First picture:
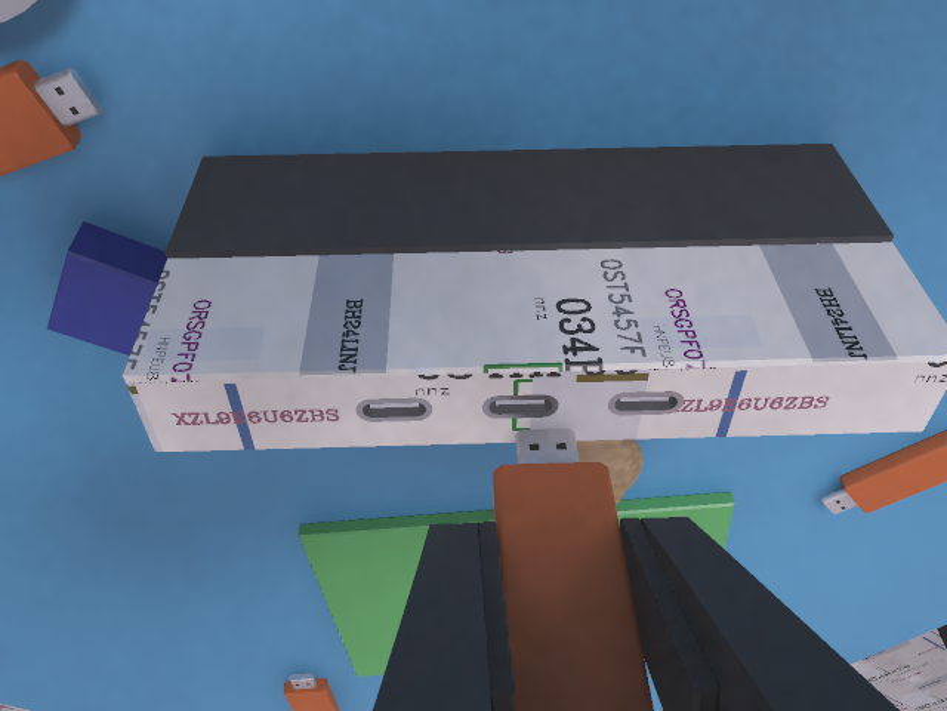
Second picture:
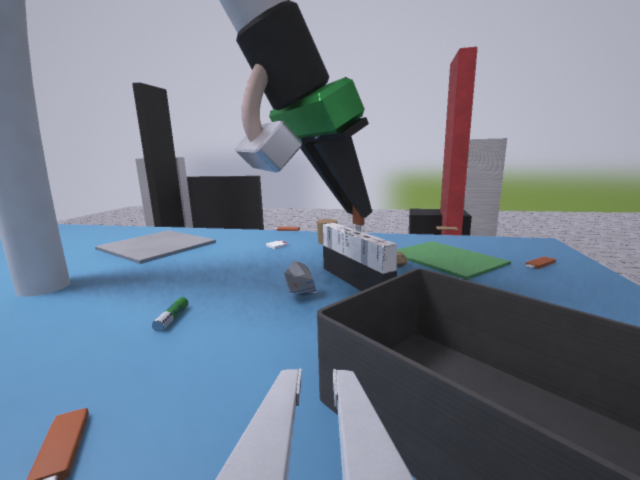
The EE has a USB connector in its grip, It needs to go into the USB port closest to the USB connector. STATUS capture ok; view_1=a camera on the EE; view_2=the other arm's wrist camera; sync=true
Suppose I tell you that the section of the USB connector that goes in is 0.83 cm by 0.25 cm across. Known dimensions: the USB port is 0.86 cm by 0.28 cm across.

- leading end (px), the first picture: [545, 433]
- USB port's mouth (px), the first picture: [520, 406]
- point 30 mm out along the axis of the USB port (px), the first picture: [539, 609]
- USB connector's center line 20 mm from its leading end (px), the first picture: [560, 560]
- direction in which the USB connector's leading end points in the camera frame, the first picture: [-0.03, -0.70, 0.72]
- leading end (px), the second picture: [358, 230]
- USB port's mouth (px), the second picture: [356, 233]
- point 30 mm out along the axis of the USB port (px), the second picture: [356, 203]
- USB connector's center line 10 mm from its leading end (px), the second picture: [358, 221]
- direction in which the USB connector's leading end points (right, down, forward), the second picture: [0.03, 0.97, 0.26]
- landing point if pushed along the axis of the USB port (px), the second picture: [358, 232]
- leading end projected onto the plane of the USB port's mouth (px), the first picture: [544, 426]
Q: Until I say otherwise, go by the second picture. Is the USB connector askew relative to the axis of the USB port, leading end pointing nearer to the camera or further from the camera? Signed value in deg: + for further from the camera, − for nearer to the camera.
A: 0
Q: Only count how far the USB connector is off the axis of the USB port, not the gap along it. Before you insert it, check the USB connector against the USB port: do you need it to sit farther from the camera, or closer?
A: Closer
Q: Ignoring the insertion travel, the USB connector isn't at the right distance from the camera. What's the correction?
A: Bring it closer to the camera.
